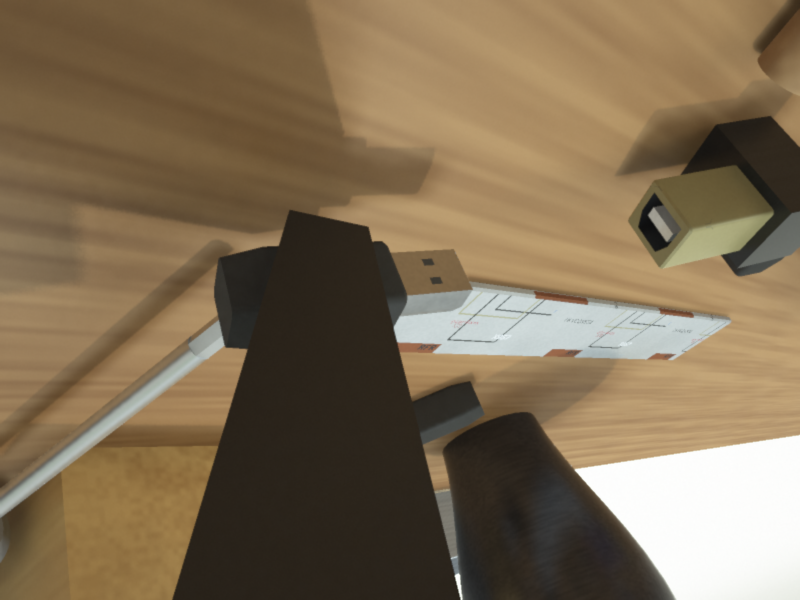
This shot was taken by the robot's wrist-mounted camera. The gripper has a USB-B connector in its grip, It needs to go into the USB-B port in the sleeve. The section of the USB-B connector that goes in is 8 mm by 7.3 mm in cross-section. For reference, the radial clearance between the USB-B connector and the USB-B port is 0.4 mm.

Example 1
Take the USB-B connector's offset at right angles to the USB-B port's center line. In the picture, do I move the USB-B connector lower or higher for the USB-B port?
Move it higher in the picture.
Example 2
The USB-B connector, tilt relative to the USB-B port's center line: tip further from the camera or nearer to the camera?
Further
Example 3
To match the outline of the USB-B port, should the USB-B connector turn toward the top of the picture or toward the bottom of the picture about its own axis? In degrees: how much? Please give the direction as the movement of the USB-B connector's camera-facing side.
1° down
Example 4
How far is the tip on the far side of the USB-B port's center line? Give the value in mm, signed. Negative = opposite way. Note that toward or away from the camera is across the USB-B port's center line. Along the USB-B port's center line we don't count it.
-1.7
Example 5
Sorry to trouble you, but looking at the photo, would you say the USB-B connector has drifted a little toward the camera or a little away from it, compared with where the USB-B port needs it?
toward
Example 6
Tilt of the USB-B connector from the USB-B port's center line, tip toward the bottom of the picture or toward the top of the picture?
Down
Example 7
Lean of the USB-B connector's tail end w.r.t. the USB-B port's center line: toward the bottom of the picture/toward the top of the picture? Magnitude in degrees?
7° up
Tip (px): (455, 283)
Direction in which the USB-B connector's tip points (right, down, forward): [0.89, -0.08, 0.44]
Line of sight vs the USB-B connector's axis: 59°
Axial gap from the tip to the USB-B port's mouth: 41.1 mm
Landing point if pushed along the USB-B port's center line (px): (666, 237)
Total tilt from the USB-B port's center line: 11°
